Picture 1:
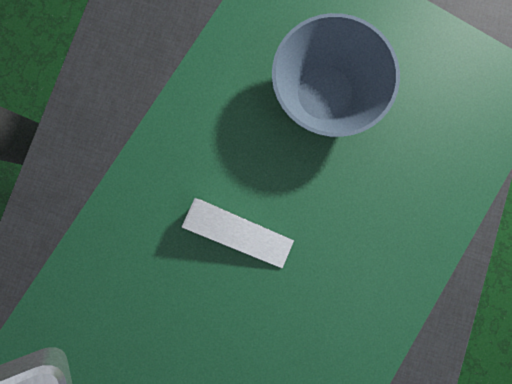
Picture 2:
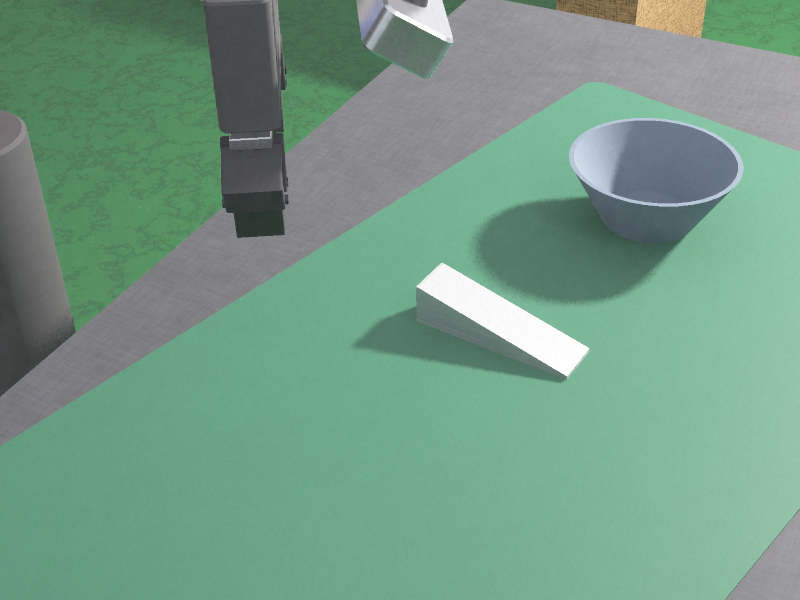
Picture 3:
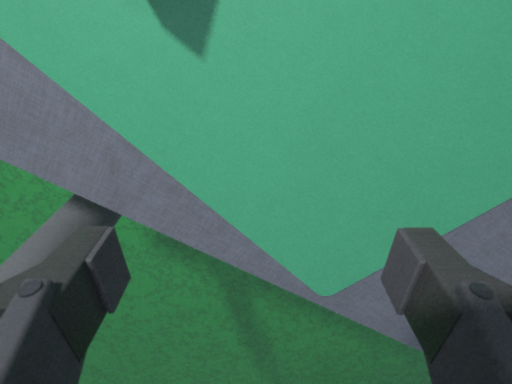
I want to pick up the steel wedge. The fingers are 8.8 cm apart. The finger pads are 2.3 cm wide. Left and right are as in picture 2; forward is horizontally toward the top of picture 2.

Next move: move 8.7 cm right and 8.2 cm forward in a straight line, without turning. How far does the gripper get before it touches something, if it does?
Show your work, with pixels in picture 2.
Path of the gripper's tip: (262, 175) to (427, 98)
Height above the table: 15.1 cm to 15.1 cm
Nothing is in the way.
Answer: All the way
